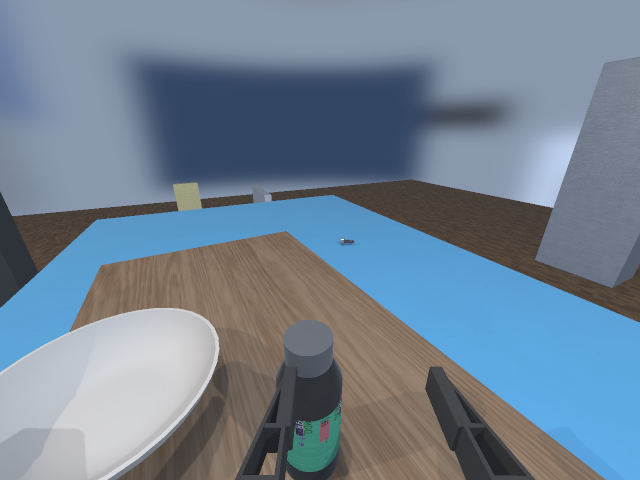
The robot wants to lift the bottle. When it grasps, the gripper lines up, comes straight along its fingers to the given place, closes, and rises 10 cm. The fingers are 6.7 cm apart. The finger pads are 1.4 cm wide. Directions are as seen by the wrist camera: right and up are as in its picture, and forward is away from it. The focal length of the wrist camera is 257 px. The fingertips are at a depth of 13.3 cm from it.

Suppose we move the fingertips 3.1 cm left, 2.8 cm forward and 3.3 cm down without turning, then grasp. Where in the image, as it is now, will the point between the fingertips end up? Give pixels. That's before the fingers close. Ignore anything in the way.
(306, 406)

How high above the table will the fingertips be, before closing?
5.0 cm

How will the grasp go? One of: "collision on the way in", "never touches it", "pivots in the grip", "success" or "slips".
success
